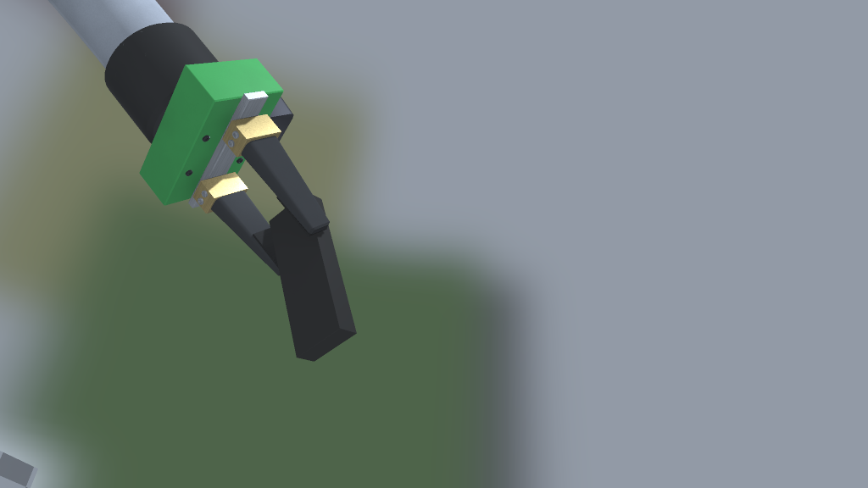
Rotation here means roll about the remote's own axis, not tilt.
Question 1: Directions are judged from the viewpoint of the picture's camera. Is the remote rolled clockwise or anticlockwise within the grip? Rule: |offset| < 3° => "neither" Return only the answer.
clockwise

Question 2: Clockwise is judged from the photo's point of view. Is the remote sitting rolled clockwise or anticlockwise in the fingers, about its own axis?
clockwise
